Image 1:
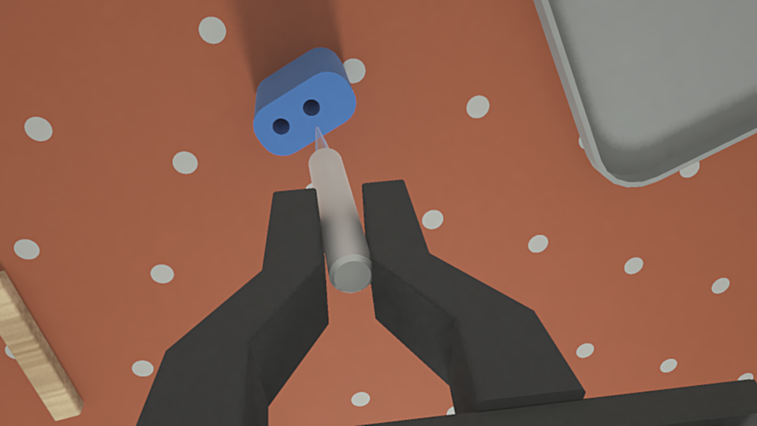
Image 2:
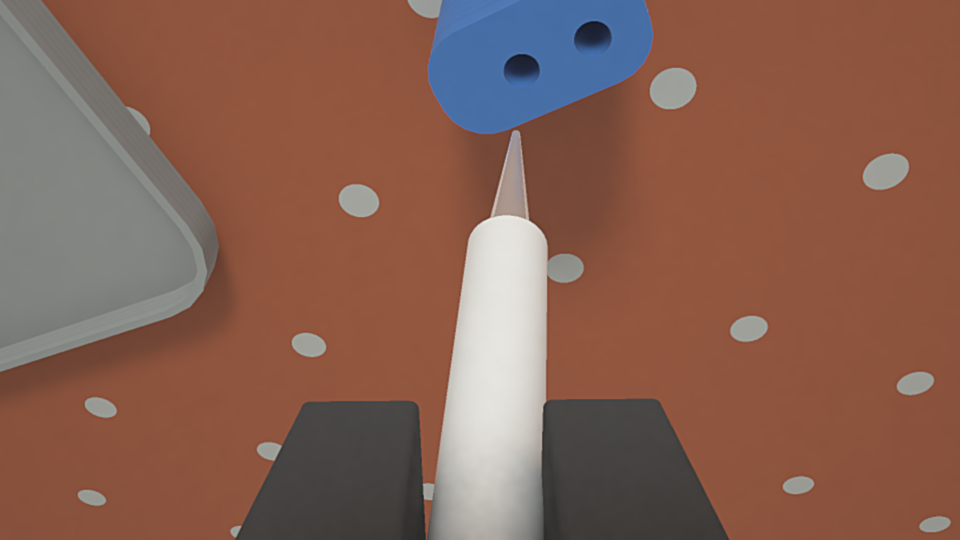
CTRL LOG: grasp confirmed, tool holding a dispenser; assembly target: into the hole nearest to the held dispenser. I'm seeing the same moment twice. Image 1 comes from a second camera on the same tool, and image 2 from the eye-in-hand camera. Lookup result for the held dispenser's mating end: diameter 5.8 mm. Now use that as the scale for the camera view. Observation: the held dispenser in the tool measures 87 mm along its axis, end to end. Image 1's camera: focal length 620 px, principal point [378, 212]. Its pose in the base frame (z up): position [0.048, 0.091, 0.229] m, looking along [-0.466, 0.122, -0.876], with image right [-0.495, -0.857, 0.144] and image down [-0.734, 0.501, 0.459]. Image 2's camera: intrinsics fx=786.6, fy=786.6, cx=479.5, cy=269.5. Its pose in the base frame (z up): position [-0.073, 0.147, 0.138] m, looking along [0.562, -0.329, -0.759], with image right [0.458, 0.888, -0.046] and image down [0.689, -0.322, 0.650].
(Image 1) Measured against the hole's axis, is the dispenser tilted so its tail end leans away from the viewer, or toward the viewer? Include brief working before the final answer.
If it were straight, the dispenser would be seen about 20° from end-on
It's seen about 21° from end-on
Its tail end leans 21 - 20 = 1° away from the viewer, so its tip points toward the viewer
So: Away
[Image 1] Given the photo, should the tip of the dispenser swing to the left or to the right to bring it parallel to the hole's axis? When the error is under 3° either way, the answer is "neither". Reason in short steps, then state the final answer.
Tip at [317, 128]
50 mm back along its center line: [333, 197]
If it were straight, that would be at [328, 193]
The difference has a component of 4.9 px to the right
At about 3.84 px/mm, that's 4.9 / 3.84 = 1.3 mm
Its tail end leans asin(1.3 / 50) = 1° that way, so its tip points to the left
So: neither
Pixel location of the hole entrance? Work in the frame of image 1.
[311, 107]
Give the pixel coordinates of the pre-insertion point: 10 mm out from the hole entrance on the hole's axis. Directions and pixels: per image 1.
[312, 116]
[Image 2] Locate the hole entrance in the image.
[521, 70]
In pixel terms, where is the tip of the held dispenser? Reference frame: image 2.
[516, 133]
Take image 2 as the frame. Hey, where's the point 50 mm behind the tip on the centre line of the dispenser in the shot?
[497, 376]
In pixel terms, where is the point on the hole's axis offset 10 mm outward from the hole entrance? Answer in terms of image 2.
[521, 98]
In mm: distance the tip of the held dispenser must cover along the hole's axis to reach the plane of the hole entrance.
21.4 mm
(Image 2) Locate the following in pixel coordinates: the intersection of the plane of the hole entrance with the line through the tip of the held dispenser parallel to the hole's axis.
[517, 69]
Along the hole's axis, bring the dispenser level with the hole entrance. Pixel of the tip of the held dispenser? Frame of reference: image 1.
[313, 108]
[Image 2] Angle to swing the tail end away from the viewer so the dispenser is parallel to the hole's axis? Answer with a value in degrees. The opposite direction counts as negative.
+1
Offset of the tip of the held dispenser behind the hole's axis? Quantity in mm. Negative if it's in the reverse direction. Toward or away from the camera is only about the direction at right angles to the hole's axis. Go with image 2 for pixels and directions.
-0.3
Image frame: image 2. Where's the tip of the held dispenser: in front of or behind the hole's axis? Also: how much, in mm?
In front, 0.3 mm
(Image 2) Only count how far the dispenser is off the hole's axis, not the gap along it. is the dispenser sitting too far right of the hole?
no
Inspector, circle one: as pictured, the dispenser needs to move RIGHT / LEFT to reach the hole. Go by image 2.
Right
